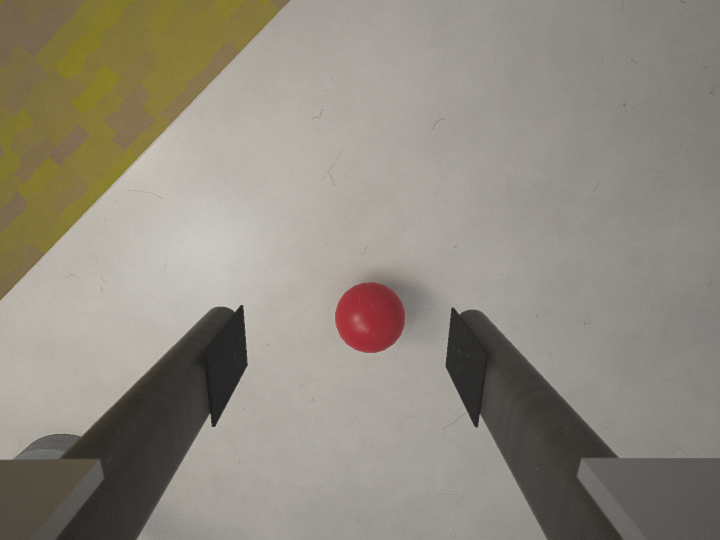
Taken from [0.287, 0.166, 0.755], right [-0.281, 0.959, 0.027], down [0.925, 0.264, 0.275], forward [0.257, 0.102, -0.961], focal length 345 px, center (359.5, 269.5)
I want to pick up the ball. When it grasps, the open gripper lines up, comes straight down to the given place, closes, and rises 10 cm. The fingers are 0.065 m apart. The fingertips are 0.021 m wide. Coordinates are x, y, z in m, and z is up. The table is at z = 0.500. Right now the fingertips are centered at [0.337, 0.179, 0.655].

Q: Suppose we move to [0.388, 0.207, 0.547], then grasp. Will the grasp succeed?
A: No
